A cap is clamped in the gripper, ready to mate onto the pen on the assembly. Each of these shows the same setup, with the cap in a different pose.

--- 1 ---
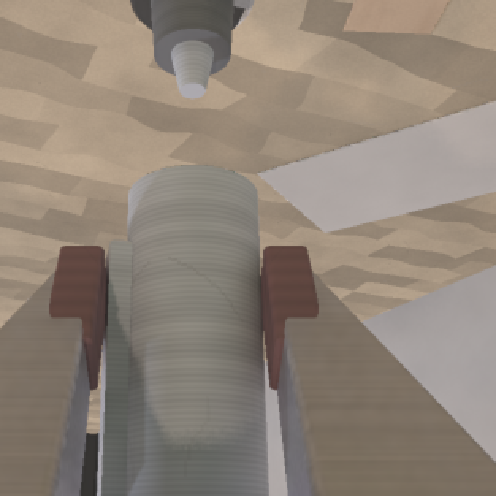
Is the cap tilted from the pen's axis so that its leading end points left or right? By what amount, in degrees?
0.0 deg
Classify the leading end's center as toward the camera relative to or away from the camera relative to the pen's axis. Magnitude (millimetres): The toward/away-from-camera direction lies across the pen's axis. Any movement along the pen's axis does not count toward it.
0.0 mm
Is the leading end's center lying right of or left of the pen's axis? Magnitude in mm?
0.0 mm
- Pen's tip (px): [192, 91]

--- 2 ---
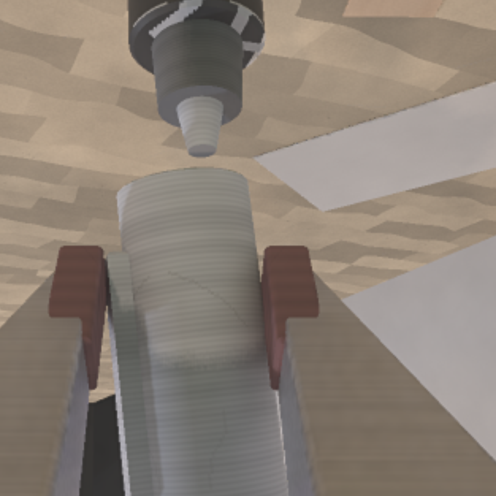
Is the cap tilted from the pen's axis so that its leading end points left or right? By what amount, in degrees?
Left, 4.2 deg
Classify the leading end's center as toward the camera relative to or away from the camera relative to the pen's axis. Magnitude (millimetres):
Away, 1.8 mm
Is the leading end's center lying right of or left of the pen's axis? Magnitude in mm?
Left, 2.6 mm
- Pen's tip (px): [202, 151]
